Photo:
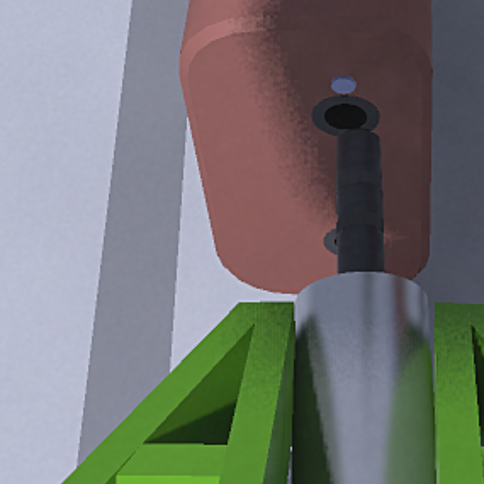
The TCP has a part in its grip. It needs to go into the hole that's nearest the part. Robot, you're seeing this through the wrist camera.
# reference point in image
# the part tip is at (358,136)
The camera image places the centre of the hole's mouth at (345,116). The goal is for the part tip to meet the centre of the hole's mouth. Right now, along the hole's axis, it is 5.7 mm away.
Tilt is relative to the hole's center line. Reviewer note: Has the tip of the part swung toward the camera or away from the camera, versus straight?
The tip has swung 2° toward the camera.
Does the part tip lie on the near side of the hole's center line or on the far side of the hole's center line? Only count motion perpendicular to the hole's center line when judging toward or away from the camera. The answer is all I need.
Near side
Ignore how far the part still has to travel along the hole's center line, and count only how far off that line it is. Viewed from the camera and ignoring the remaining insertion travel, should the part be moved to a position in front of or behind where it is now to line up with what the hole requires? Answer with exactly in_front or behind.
behind
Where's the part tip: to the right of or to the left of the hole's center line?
Right
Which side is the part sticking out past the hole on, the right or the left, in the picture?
right
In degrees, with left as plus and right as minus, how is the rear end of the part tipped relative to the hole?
-3°
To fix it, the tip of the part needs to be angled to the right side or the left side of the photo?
It needs to be angled to the right side.
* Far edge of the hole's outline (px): (345,129)
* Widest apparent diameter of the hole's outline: 43 px
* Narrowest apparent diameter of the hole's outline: 26 px
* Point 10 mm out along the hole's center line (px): (340,219)
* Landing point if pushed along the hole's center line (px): (360,79)
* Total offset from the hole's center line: 0.53 cm
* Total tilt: 3°
